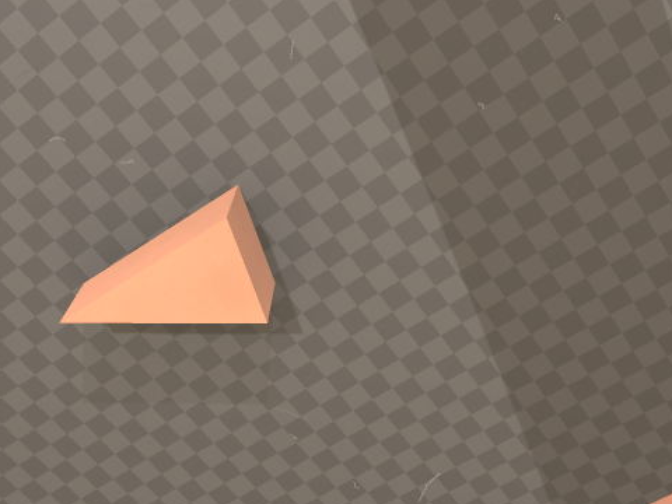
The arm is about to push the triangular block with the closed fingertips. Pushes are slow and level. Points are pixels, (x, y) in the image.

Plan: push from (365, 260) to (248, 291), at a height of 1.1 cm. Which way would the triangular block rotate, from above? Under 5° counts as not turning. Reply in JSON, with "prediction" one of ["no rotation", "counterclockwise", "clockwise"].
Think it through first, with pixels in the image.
In the image, it goes mostly left.
The center of mass is at (191, 269).
The push's line passes below the center of mass.
Pushing left, below the center of mass, turns it clockwise.
Answer: {"prediction": "clockwise"}
